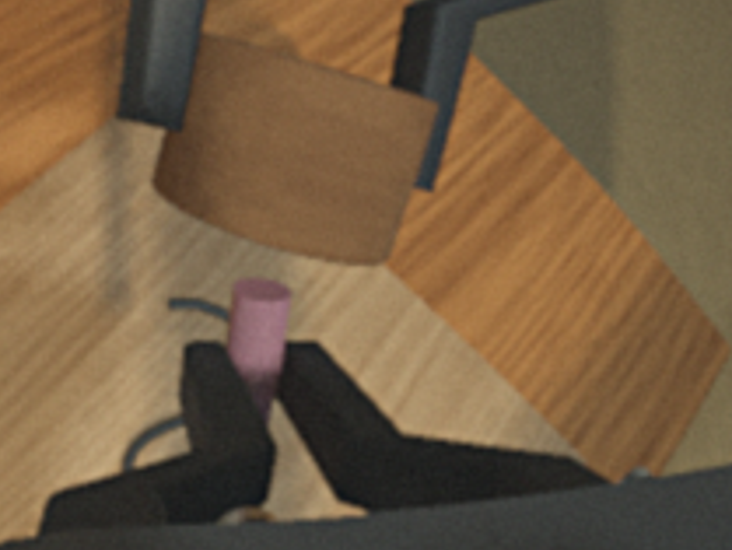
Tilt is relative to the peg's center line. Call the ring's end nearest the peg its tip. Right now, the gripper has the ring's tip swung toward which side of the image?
Left

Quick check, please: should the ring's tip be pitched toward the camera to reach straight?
No

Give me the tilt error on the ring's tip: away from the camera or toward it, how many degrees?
Toward the camera, 6°

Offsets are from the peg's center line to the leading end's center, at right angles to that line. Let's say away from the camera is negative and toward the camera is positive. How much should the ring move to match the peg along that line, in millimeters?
+2 mm

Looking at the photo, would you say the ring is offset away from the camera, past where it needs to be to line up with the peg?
Yes

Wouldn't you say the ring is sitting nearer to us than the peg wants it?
No
